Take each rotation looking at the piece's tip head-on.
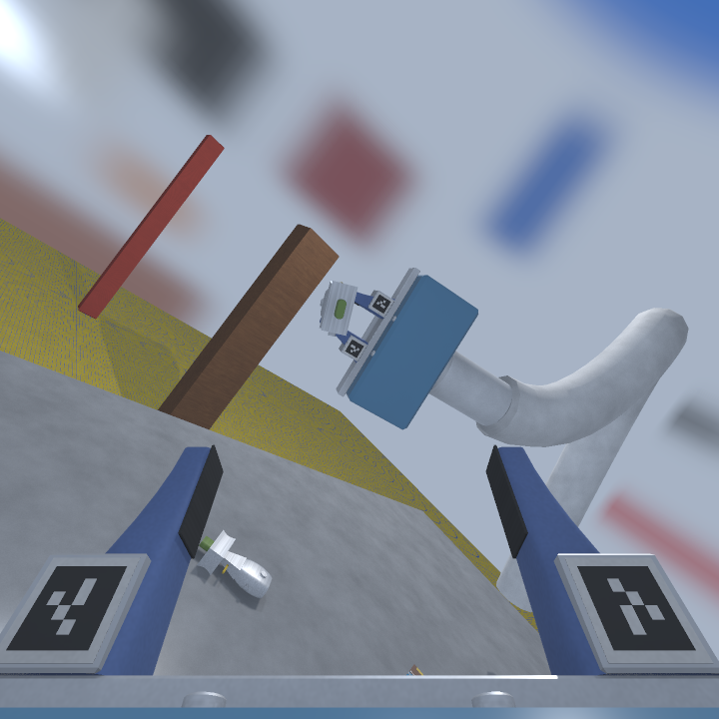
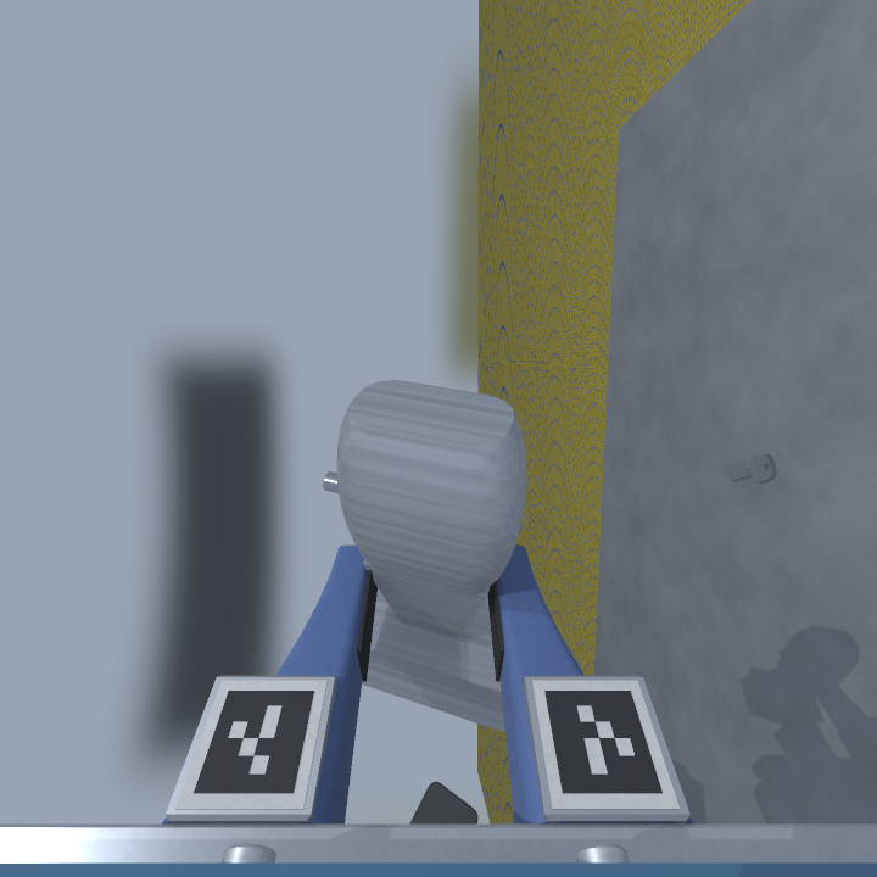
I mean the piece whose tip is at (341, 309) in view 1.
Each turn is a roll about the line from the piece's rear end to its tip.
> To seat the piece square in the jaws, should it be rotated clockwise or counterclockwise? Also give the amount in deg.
clockwise, 18 degrees
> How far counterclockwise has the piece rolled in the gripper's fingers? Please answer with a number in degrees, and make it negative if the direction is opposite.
18
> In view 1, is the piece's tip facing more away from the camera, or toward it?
toward
